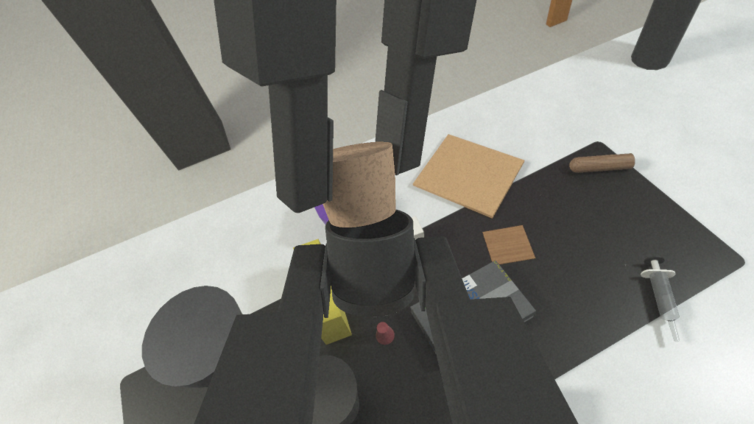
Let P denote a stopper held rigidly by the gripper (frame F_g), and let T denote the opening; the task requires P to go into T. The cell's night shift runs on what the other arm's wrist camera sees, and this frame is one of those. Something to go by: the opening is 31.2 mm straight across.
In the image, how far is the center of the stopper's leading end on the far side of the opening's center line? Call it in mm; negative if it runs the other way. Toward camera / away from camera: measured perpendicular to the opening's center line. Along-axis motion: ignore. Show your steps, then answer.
Leading end at (362, 214), opening at (369, 222)
Gap along the axis ≈ 2.1 mm
Pushed straight in, it lands at (363, 219)
Its miss has a component of 3.2 px away from the camera
Scale that way ≈ 0.95 px/mm
Offset = 3.2 / 0.95 = 3.4 mm
Answer: 3.4

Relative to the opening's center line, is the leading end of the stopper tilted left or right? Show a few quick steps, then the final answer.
Leading end at (362, 214)
20 mm back along its center line: (353, 165)
If it were straight, that would be at (359, 165)
The difference has a component of 6.4 px left
At about 2.62 px/mm, that's 6.4 / 2.62 = 2.4 mm
Its back end leans asin(2.4 / 20) = 7° that way, so its leading end points right
Answer: Right

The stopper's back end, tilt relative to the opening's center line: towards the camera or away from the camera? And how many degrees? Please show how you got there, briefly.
If it were straight, the stopper would be seen about 69° from end-on
It's seen about 72° from end-on
Its back end leans 72 - 69 = 3° away from the camera, so its leading end points towards the camera
Answer: 3° away
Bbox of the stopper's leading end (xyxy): [329, 203, 395, 227]
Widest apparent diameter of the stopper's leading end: 67 px
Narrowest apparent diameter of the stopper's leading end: 21 px
